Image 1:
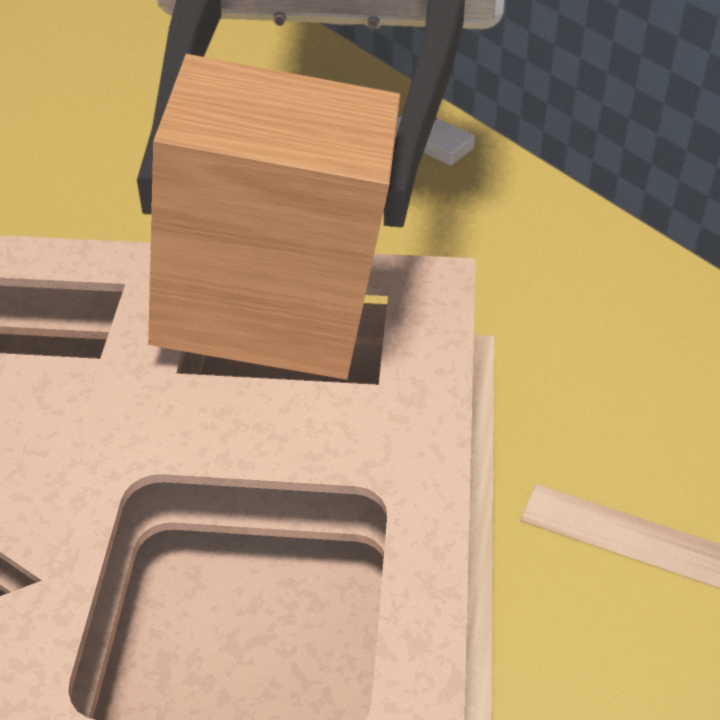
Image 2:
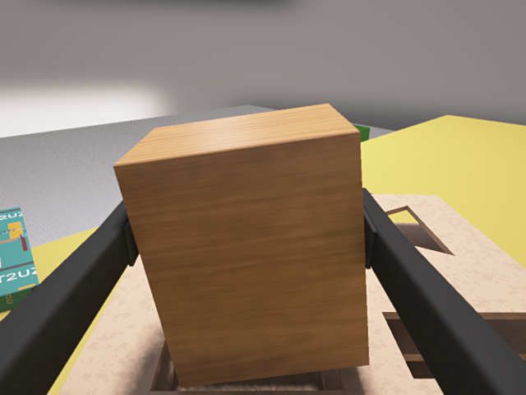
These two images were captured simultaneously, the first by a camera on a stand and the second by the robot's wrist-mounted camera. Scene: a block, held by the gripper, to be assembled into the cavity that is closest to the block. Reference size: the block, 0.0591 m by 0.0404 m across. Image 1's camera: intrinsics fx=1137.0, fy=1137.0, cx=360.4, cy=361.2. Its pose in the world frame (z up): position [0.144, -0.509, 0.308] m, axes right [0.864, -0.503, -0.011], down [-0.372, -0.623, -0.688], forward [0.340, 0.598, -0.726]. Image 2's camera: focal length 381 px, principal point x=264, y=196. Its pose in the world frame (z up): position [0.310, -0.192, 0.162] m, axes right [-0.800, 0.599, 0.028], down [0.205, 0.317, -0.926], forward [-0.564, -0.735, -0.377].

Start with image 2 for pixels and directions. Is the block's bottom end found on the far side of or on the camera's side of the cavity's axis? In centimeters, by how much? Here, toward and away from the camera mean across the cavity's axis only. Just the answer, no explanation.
0.01 cm to the far side
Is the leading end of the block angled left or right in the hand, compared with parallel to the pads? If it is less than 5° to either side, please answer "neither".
right
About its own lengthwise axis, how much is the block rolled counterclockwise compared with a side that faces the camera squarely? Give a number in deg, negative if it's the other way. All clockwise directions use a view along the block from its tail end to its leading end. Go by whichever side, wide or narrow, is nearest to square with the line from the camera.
-4
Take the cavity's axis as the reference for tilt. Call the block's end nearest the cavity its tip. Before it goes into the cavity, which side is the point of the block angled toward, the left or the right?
It's angled toward the right.
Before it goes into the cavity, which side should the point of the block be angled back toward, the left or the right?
It should be angled back toward the left.
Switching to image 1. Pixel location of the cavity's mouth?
x=286, y=329
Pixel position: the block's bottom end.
x=258, y=315
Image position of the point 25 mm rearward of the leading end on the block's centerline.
x=266, y=255
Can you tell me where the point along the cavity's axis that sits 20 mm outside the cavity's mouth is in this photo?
x=282, y=281
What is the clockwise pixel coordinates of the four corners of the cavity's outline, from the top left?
x=201, y=278, x=388, y=288, x=378, y=384, x=176, y=373
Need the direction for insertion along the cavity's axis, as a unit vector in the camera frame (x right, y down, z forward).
[0.01, 0.69, 0.73]
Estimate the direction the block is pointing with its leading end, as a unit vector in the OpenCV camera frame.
[-0.15, 0.67, 0.72]
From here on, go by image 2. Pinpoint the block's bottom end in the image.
x=271, y=331
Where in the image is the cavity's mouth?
x=248, y=341
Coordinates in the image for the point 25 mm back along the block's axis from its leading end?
x=262, y=272
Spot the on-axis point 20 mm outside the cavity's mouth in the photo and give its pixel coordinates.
x=249, y=296
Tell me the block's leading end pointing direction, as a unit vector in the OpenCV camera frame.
[0.14, 0.91, 0.38]
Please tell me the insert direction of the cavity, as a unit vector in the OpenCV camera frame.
[-0.03, 0.93, 0.38]
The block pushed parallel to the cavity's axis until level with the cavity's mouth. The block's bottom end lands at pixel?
x=271, y=342
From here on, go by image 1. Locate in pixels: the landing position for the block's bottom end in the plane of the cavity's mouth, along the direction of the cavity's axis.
x=259, y=327
